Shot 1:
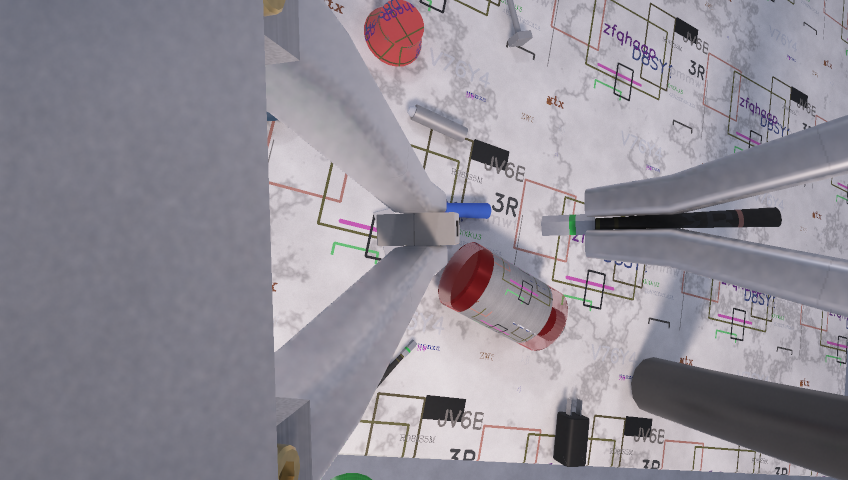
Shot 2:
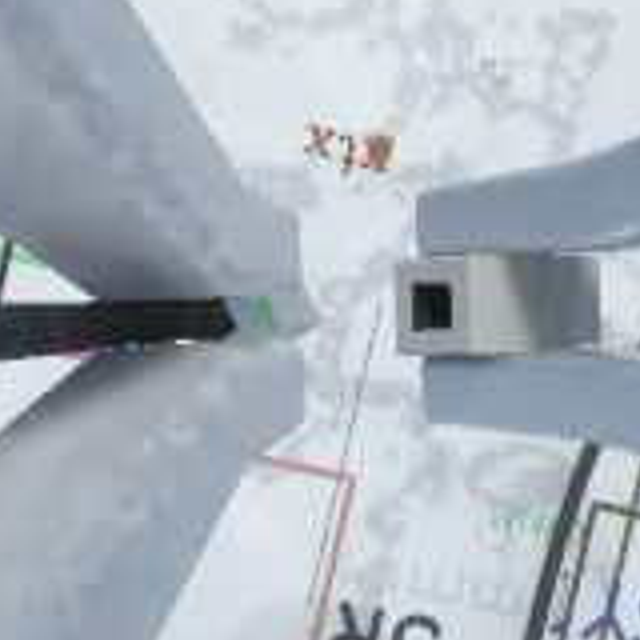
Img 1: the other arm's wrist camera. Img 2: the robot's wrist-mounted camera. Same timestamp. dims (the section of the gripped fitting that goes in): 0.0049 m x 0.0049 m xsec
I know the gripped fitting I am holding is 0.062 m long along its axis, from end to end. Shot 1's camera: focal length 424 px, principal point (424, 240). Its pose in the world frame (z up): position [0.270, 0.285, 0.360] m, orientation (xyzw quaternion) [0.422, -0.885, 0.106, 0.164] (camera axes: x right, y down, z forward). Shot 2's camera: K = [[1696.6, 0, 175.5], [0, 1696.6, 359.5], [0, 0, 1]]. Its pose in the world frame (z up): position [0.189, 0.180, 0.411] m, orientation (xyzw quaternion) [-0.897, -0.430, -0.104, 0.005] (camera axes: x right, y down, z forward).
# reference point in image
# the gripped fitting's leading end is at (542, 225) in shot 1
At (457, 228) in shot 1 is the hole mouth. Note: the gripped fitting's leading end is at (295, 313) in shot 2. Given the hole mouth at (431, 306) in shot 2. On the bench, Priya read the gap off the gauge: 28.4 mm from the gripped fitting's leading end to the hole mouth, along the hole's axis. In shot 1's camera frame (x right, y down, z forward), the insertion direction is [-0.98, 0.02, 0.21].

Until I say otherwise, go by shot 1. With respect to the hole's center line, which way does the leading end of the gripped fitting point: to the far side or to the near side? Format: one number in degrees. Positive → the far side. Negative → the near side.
10

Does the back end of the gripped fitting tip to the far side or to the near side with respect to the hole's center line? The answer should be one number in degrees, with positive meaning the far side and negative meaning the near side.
-10

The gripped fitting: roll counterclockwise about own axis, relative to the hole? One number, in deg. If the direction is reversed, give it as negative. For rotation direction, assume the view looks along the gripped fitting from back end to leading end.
27

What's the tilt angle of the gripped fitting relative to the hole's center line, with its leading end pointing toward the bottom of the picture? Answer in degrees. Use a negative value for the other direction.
1

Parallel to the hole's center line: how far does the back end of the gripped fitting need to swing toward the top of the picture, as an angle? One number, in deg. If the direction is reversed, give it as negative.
-1

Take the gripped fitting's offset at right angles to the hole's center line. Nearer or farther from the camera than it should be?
nearer

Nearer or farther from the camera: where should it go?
farther

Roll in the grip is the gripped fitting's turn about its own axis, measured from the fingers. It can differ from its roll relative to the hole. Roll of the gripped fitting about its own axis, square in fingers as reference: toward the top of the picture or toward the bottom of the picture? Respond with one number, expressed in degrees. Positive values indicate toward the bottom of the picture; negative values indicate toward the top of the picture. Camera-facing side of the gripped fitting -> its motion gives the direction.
27
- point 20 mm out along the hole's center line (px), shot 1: (515, 227)
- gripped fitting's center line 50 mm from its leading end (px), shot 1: (725, 218)
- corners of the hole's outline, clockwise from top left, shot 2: (410, 283), (450, 280), (452, 330), (412, 331)
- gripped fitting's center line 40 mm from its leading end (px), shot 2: (44, 329)
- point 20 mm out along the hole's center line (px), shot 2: (319, 310)
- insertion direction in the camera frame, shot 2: [0.70, -0.04, 0.71]
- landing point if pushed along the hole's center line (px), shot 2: (460, 307)
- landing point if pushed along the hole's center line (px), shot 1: (455, 227)

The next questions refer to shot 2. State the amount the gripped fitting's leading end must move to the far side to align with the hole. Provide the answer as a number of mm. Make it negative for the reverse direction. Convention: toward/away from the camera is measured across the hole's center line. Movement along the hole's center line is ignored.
3.9
